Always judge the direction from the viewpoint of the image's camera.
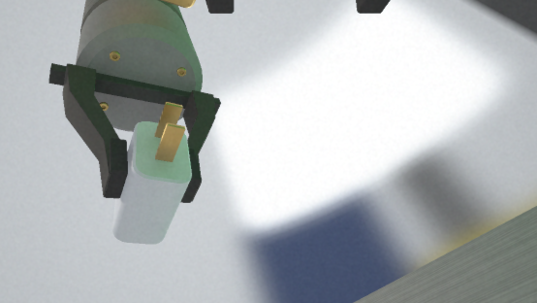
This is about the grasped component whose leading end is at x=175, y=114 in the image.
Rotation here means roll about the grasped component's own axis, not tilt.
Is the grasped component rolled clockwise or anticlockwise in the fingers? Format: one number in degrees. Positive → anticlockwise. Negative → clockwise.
-5

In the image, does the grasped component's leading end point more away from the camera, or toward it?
Toward
